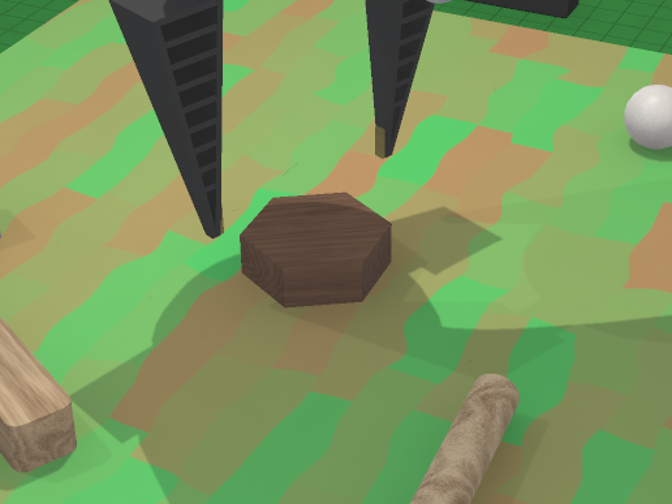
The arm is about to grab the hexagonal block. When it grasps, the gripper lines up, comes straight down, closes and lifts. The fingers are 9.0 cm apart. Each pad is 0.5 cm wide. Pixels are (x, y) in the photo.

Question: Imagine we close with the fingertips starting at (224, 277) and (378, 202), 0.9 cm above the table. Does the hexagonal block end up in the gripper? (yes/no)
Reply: yes
